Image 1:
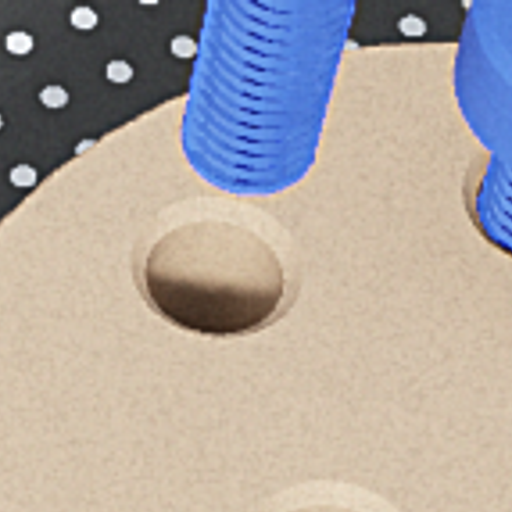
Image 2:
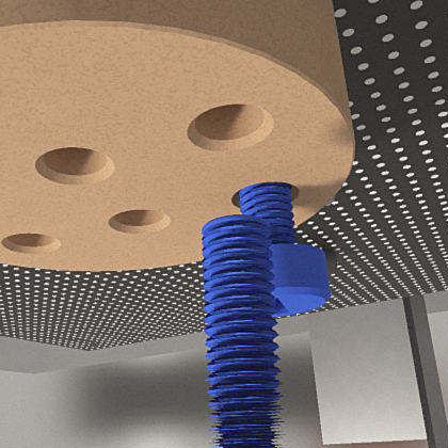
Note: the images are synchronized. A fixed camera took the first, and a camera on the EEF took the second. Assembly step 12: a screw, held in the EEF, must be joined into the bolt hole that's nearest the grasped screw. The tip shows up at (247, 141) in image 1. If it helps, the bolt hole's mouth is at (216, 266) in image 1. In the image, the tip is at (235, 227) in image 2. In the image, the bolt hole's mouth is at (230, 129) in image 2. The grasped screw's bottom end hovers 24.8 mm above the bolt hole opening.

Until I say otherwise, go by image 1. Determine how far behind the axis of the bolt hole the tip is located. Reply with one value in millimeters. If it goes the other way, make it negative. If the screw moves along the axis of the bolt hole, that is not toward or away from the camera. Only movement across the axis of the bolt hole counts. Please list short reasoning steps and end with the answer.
Image 1: tip at (247, 141), bolt hole at (216, 266)
Image 2: tip at (235, 227), bolt hole at (230, 129)
Let g be the gap along the axis, d the offset away from image 1's camera, and s the offset to the right in image 1
s ≈ 0.2 mm
In image 1 it looks 14.3 mm out along the axis: 0.61 g + 0.8 d = 14.3
In image 2 it looks 21.2 mm out along the axis: 0.86 g + 0.15 d + 0.49 s = 21.2
Solving: g = 24.7 mm, d = -1.0 mm
=> -1.0
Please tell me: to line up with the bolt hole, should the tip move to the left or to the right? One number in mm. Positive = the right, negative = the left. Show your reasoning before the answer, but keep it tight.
Tip at (247, 141), bolt hole at (216, 266)
Gap along the axis ≈ 24.8 mm
Pushed straight in, it lands at (217, 272)
Its miss has a component of 1.9 px to the right
Scale that way ≈ 8.49 px/mm
Offset = 1.9 / 8.49 = 0.2 mm
=> -0.2
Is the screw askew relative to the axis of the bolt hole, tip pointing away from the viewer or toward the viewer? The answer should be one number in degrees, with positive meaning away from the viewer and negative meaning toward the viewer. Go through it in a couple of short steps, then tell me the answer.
Tip at (247, 141)
20 mm back along its center line: (274, 33)
If it were straight, that would be at (274, 28)
The difference has a component of 5.4 px toward the viewer
At about 7.18 px/mm, that's 5.4 / 7.18 = 0.8 mm
Its back end leans asin(0.8 / 20) = 2° that way, so its tip points away from the viewer
=> 2
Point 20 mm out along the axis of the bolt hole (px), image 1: (241, 161)
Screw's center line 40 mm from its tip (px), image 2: (245, 408)
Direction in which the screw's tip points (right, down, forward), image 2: [-0.02, -0.96, 0.27]
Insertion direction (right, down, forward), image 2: [-0.06, -0.96, 0.27]
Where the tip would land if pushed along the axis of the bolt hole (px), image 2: (226, 129)
